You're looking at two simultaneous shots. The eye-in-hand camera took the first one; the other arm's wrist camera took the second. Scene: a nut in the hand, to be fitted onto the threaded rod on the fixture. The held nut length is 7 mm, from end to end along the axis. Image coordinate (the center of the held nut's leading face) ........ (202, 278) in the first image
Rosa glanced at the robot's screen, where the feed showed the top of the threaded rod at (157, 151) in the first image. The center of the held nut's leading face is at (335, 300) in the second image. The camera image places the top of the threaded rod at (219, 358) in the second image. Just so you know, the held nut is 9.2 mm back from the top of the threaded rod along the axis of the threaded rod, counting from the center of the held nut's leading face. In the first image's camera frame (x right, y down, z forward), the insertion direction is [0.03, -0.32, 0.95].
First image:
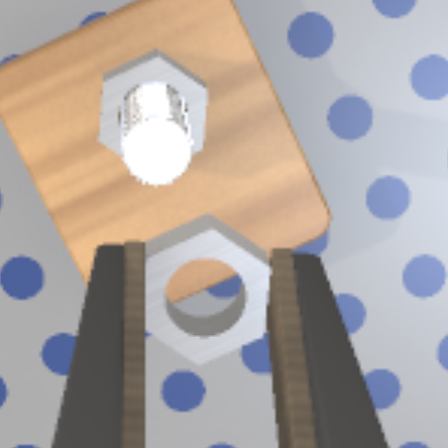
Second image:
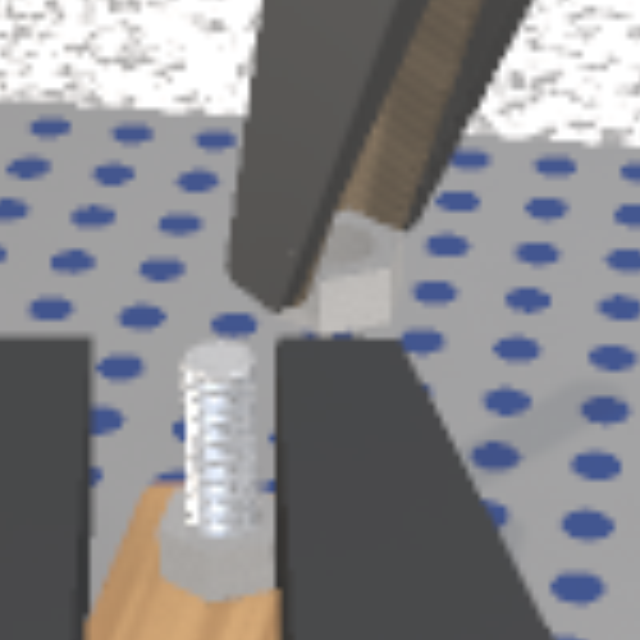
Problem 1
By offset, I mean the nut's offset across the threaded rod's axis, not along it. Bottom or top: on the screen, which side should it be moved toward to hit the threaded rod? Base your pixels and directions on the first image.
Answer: top

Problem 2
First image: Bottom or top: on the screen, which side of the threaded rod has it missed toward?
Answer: bottom

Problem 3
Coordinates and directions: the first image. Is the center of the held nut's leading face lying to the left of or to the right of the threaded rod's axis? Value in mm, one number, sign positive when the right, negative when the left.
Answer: 4.7
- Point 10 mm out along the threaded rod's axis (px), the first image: (159, 171)
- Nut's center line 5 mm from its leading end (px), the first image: (204, 292)
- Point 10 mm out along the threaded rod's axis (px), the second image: (217, 278)
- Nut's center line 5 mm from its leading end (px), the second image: (334, 259)
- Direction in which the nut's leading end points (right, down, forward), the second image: [0.01, 0.87, 0.48]
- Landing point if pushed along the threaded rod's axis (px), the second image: (335, 375)
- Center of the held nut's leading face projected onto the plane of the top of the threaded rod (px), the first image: (197, 255)
